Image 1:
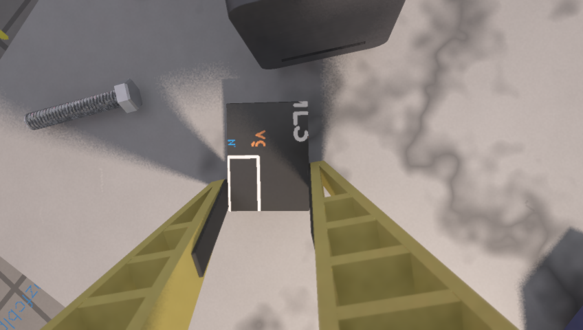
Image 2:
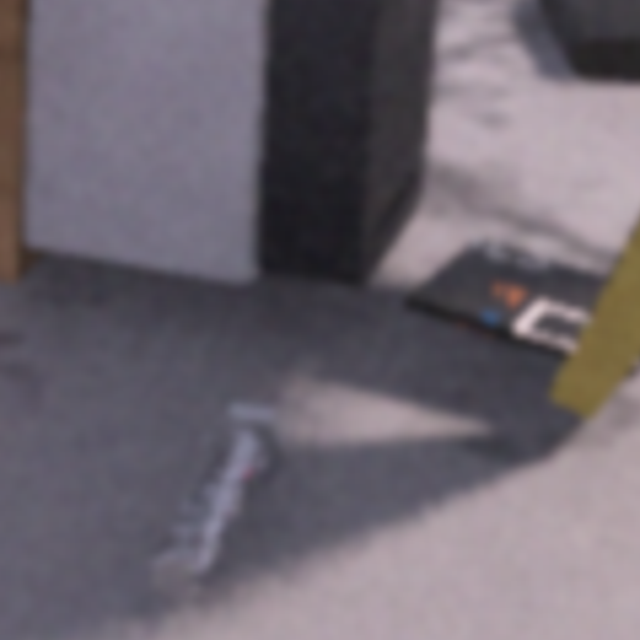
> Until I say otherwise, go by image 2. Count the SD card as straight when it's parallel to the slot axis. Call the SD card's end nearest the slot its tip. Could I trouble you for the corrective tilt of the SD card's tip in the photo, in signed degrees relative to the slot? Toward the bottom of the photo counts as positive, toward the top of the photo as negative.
+7°

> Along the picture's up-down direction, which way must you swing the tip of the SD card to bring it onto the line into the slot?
Downward

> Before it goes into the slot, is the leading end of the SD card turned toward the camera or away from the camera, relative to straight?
away

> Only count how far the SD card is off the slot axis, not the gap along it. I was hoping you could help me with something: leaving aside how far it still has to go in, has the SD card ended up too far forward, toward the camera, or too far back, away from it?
forward

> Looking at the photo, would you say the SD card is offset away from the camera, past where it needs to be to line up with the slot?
No

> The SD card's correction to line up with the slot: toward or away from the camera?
Away

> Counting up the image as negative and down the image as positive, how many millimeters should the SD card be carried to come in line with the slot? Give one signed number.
-8.4 mm

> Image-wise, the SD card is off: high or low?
Low
